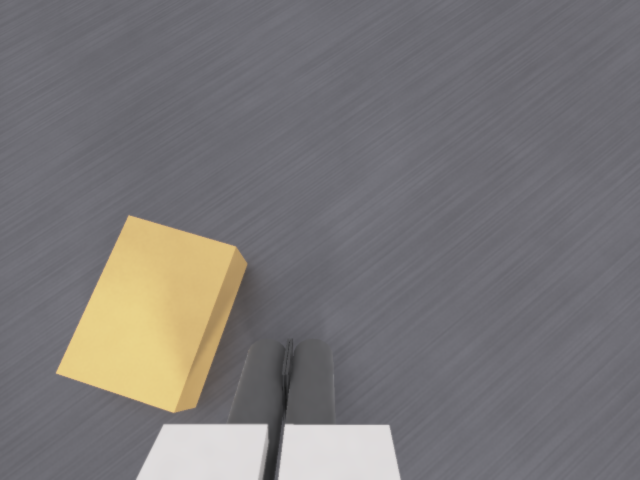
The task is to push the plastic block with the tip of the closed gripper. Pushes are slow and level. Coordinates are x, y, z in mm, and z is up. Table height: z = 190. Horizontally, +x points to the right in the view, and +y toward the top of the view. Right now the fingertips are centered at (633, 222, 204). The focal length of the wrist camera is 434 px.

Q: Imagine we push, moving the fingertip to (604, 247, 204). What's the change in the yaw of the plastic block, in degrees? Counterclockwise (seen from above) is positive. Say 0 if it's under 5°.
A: 20

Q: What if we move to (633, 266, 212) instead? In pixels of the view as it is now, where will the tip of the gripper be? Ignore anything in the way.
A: (291, 220)
